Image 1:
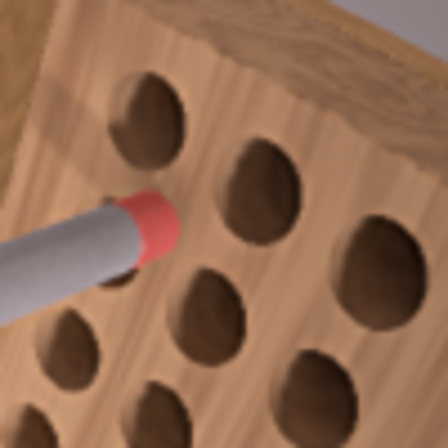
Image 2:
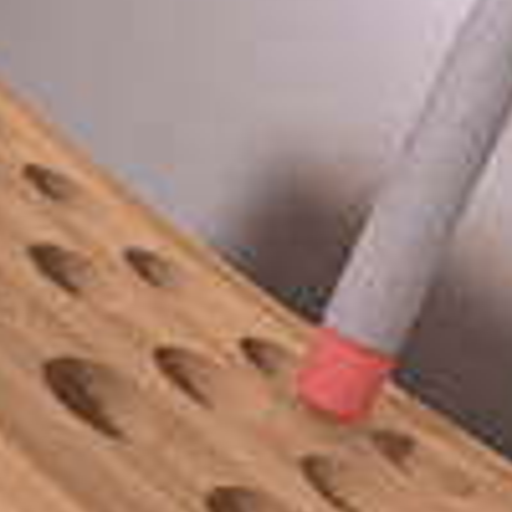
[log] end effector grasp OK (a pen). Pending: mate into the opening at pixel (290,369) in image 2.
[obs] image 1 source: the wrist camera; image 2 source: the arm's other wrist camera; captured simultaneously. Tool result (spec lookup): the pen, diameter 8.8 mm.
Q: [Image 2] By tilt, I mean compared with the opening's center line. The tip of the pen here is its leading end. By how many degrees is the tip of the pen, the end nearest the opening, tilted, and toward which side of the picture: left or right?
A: 5.0° to the right
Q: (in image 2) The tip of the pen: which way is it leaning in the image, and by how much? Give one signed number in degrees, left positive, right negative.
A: -5.0°
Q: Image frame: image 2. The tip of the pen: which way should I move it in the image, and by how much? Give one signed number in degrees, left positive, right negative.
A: 5.0°
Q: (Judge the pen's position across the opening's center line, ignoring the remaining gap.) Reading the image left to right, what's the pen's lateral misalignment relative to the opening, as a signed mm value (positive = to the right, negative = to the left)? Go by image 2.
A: +6 mm
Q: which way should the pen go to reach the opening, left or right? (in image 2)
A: left
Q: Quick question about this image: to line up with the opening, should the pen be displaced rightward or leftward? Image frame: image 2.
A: It should be displaced leftward.
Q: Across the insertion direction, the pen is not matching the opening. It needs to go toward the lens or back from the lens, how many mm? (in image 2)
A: Back from the lens, 10 mm.
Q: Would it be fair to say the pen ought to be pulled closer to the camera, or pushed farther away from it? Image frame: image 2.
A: pushed
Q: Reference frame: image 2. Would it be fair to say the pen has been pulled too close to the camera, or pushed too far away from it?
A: pulled
